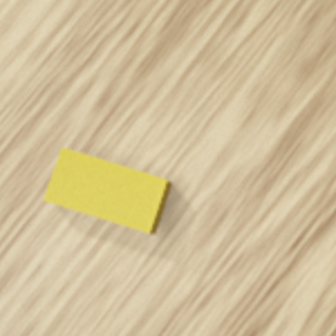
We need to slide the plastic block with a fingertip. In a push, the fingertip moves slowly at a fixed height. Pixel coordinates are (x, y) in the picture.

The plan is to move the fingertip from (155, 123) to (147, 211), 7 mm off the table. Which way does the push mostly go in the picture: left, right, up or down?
down

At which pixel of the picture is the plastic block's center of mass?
(109, 191)

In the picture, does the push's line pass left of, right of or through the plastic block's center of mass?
Right of it

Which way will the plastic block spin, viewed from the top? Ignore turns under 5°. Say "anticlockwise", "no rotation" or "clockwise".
clockwise
